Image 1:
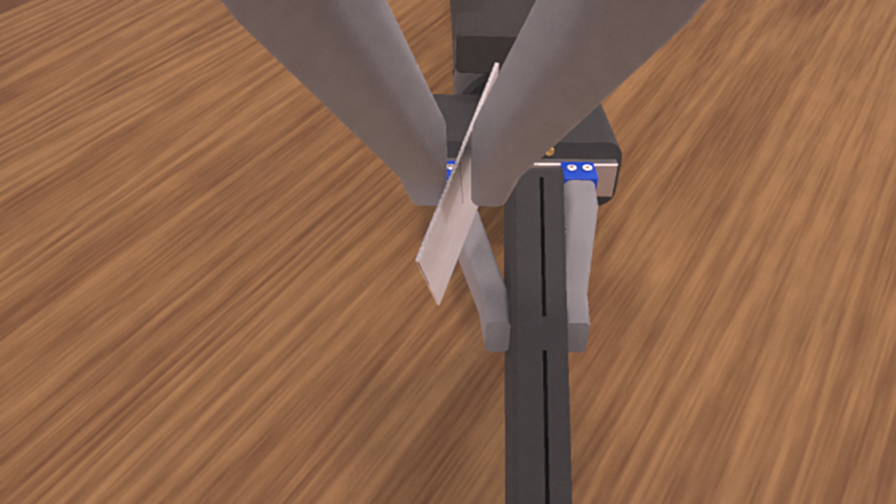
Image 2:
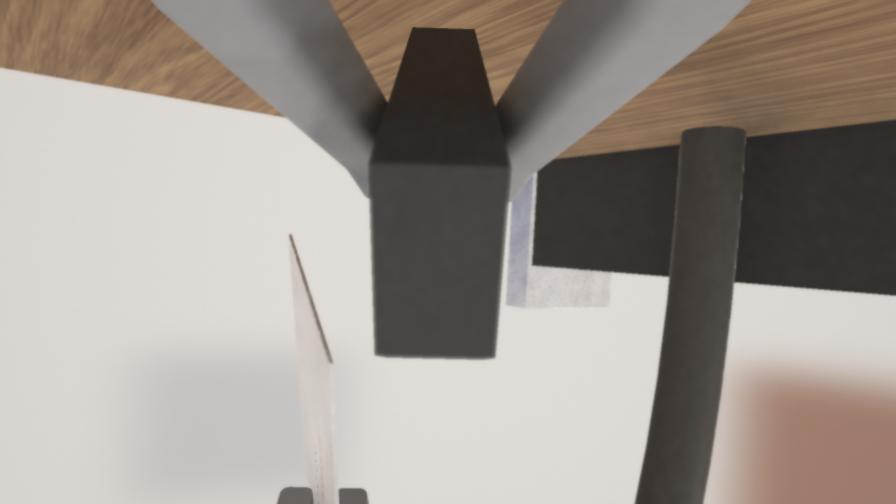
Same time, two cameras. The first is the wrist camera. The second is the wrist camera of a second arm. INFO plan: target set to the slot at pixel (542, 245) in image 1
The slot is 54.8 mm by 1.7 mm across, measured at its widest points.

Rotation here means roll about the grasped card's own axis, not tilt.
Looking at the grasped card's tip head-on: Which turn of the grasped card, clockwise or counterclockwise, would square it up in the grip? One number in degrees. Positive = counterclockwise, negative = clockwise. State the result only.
-20.4
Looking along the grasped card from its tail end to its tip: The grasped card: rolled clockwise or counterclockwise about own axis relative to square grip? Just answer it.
clockwise
